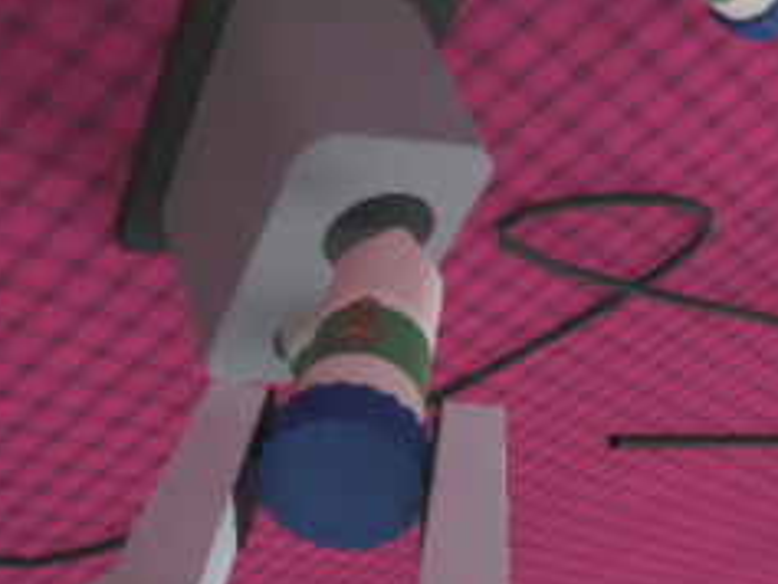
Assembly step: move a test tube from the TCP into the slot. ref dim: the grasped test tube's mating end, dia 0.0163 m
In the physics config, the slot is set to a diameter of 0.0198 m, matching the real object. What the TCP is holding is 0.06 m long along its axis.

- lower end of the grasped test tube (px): (398, 239)
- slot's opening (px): (379, 234)
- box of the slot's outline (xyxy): [322, 193, 435, 273]
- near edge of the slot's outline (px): (364, 199)
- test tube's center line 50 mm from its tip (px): (352, 435)
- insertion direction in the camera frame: [-0.33, -0.79, 0.51]
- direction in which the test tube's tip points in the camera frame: [0.08, -0.57, 0.82]
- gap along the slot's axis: 8 mm
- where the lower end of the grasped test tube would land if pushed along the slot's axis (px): (383, 203)
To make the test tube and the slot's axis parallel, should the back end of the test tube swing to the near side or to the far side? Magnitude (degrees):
far side, 28 degrees
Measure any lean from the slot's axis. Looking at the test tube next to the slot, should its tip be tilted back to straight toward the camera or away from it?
Its tip should be tilted back toward the camera.
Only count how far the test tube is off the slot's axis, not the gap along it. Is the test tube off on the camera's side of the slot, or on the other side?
the camera's side
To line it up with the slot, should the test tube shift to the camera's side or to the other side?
the other side
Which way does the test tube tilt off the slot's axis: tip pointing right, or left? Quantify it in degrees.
right, 17 degrees
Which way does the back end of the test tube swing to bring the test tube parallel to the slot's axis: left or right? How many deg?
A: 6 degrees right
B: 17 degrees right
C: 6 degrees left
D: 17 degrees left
B
